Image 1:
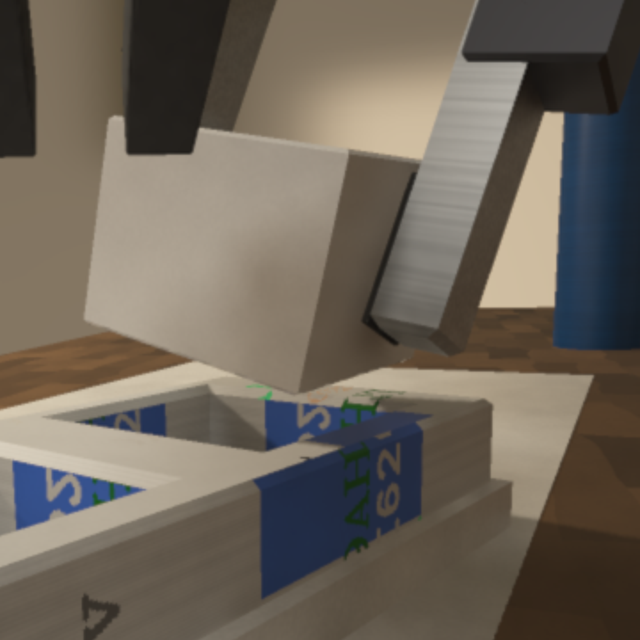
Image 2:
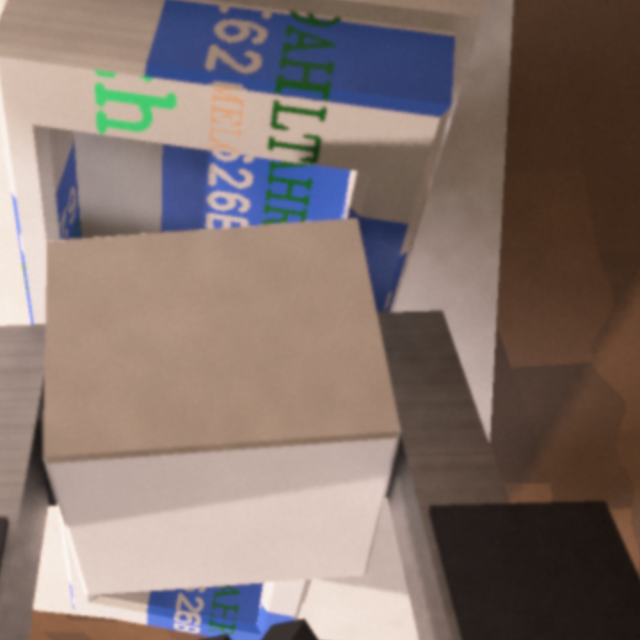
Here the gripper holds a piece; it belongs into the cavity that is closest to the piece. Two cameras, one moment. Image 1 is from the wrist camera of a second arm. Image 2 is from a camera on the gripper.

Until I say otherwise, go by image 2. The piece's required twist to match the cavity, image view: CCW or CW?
CW

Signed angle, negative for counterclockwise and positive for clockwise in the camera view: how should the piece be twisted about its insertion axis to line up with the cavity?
3.8°

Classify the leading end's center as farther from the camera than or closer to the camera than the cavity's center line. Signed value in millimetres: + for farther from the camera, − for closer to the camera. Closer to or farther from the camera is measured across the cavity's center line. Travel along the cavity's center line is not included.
-2.0

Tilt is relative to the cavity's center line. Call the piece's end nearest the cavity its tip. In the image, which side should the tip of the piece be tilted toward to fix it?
Right

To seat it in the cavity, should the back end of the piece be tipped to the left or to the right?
left

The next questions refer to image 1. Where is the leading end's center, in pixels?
(251, 342)

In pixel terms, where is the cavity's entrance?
(229, 410)

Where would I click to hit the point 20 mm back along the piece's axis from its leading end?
(270, 240)

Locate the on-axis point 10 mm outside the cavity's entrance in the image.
(228, 360)

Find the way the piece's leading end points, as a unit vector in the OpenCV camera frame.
[-0.13, 0.94, 0.31]

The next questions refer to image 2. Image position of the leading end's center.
(205, 317)

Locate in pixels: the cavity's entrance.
(193, 257)

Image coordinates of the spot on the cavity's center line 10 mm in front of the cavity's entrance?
(183, 302)

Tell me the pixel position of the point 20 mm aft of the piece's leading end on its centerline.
(214, 420)

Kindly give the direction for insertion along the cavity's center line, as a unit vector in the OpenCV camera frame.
[0.19, -0.79, 0.58]

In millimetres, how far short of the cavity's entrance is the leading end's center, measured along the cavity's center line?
13.7 mm

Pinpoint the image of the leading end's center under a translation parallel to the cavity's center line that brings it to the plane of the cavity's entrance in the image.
(218, 255)

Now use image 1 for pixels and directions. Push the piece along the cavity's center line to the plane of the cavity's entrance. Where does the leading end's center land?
(252, 411)

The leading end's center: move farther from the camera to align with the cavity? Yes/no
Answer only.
yes

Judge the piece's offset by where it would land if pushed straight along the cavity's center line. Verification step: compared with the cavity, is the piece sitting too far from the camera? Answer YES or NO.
NO
